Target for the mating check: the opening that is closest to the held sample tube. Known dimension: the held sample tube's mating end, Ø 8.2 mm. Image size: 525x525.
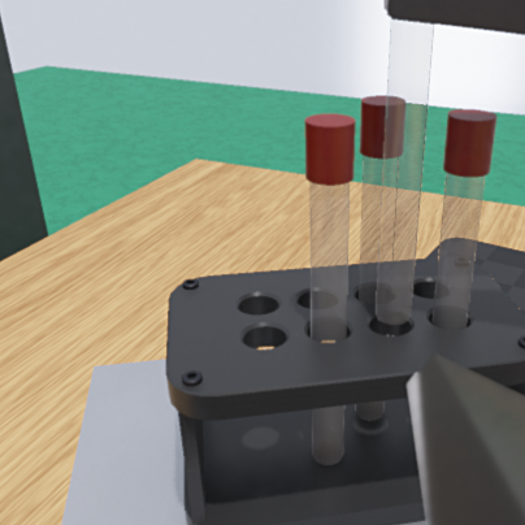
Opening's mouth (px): (390, 323)
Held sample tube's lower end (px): (392, 316)
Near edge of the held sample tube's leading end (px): (392, 324)
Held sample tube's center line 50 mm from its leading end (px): (407, 97)
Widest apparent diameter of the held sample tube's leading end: 32 px
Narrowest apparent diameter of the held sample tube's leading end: 16 px
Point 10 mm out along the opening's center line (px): (392, 285)
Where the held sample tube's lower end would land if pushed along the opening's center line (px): (392, 323)
